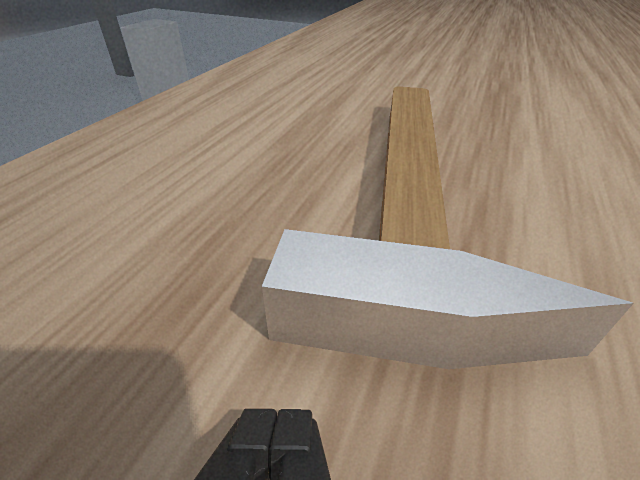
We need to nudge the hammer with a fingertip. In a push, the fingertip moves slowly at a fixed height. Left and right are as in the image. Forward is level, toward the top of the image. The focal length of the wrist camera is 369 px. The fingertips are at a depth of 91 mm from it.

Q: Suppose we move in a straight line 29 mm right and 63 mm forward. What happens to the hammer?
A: It slides, and turns clockwise by about 35° (seen from above).

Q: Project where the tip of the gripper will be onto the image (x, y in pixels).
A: (367, 252)

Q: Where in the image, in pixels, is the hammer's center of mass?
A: (402, 279)

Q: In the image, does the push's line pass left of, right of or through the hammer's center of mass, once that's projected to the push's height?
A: Left of it

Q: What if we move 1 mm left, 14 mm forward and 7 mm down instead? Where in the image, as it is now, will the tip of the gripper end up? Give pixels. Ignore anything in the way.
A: (280, 383)

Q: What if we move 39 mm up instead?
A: (263, 329)

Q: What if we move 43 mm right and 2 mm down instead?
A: (446, 427)

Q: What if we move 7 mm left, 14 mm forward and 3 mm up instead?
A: (255, 367)
